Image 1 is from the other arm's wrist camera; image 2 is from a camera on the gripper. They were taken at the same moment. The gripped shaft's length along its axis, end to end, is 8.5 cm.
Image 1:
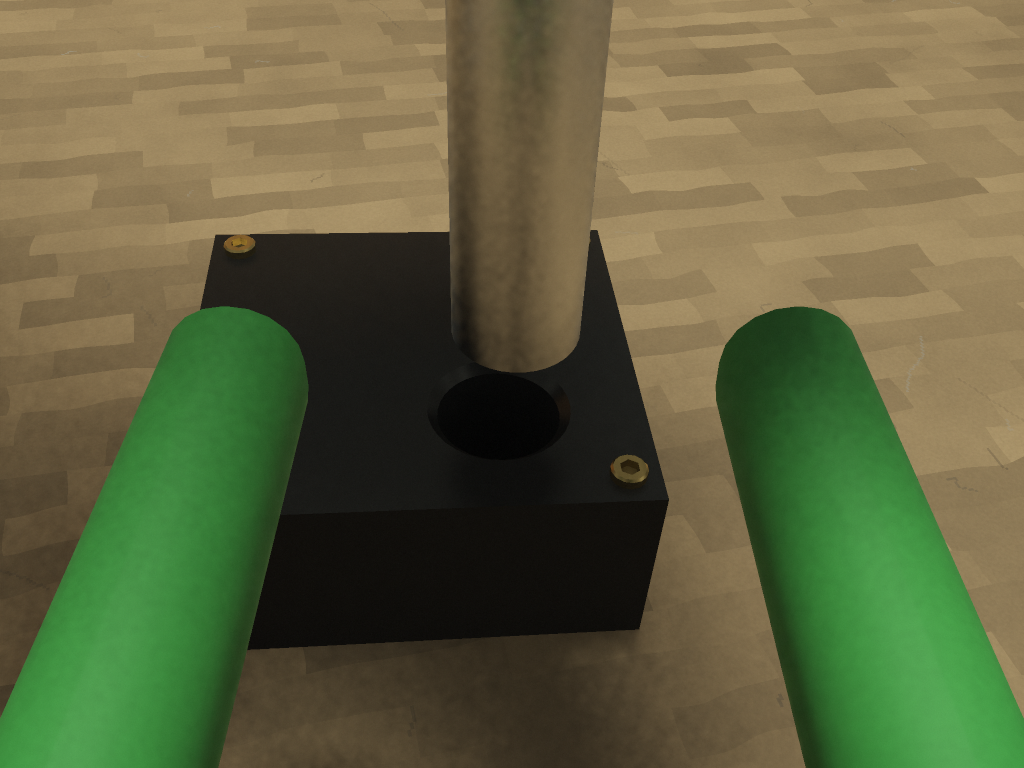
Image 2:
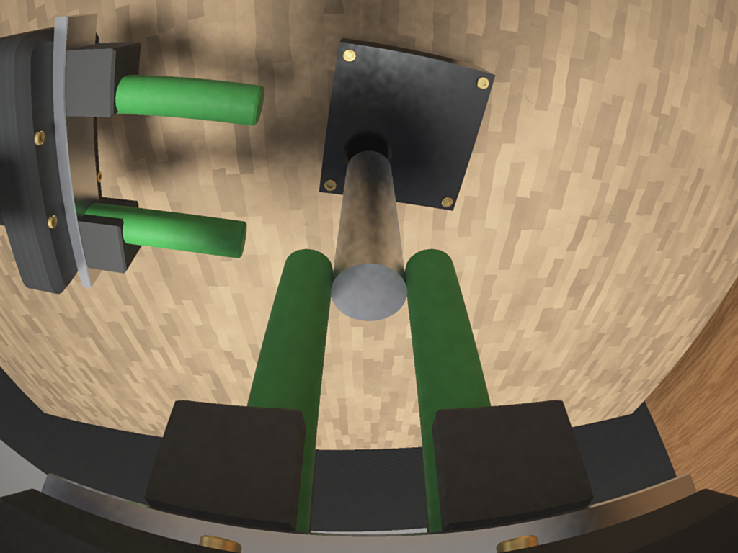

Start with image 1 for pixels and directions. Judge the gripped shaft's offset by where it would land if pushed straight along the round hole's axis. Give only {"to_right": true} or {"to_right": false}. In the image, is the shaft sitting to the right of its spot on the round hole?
{"to_right": true}

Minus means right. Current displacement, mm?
-2.0 mm

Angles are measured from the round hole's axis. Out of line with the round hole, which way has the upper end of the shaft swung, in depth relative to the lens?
Toward the lens

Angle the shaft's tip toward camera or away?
toward

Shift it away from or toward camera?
Toward
